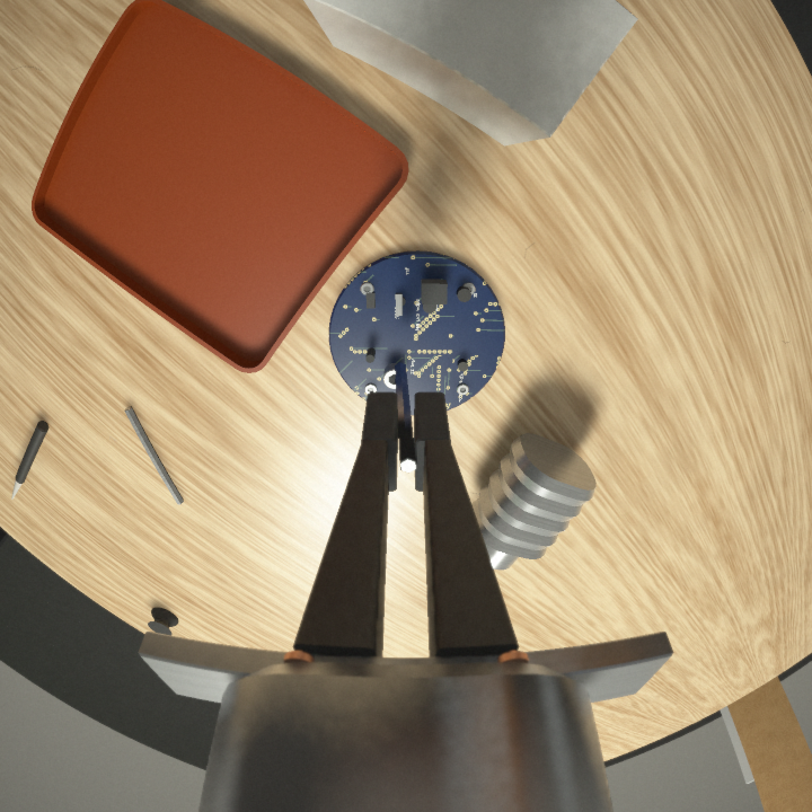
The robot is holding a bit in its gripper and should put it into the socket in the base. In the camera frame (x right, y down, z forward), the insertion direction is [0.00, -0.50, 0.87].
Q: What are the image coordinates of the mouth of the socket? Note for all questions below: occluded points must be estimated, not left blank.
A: (394, 379)
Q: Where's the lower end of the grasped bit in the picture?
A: (400, 367)
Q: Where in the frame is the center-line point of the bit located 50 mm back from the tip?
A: (405, 427)
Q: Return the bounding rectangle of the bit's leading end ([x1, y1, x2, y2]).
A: [394, 362, 406, 373]
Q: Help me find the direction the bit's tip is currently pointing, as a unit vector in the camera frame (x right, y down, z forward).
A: [-0.04, -0.47, 0.88]
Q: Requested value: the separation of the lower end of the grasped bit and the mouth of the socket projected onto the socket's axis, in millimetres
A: 10.4 mm
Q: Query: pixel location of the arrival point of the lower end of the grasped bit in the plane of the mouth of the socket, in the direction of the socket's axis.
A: (400, 357)
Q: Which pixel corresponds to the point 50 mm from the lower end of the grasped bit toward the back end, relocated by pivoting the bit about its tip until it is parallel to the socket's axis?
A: (398, 432)
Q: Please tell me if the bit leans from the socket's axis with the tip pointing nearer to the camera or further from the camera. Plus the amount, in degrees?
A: Further, 2°
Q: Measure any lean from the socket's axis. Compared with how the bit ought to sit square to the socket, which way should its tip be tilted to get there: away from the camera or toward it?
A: Toward it
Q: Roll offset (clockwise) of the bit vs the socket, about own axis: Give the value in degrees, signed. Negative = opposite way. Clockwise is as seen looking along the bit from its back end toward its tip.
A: -5
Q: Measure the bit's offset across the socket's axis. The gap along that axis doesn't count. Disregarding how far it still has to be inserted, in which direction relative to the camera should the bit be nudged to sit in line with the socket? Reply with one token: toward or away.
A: away
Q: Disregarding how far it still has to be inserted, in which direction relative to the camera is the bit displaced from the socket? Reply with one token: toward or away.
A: toward
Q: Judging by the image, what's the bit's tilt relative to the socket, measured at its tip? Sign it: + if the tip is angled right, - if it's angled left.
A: -2°
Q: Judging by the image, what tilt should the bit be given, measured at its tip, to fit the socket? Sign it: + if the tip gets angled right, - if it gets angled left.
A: 2°
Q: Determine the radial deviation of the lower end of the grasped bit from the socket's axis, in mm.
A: 11.4 mm
